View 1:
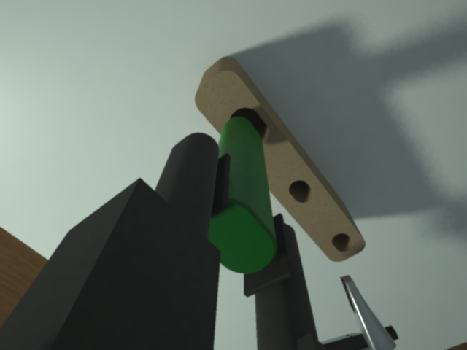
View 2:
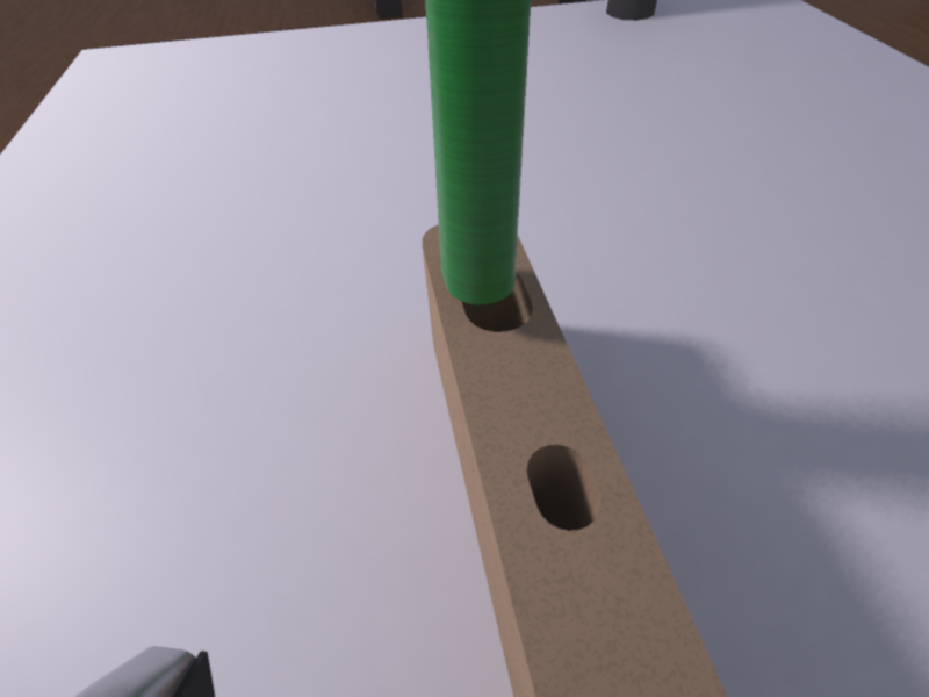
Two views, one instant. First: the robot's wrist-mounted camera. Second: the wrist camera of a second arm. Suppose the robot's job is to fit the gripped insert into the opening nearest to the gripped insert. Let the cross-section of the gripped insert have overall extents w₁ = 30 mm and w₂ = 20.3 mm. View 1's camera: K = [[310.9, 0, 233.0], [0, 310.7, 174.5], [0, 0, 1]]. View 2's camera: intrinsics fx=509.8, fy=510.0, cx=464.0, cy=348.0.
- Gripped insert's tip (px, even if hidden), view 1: (242, 137)
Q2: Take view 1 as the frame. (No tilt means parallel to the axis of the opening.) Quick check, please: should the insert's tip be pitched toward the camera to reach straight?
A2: Yes
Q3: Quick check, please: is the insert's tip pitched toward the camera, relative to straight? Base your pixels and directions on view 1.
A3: No
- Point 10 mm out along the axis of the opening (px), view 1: (250, 133)
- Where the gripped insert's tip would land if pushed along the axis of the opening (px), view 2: (477, 297)
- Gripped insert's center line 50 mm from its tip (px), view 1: (240, 163)
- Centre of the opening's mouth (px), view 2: (494, 296)
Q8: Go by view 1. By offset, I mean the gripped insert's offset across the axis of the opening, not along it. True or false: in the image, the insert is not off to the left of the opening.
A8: False
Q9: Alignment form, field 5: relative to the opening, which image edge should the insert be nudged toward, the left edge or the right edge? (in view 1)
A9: Right edge
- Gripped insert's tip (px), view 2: (476, 277)
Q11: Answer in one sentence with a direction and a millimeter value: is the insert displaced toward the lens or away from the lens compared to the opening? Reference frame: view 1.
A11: It is displaced 2.3 mm away from the lens.
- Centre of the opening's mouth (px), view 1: (249, 128)
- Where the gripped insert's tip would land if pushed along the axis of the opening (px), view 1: (242, 132)
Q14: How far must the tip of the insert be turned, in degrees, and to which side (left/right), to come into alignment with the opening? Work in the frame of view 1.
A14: 2 degrees, left
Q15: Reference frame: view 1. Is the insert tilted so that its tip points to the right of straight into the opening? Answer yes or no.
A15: yes
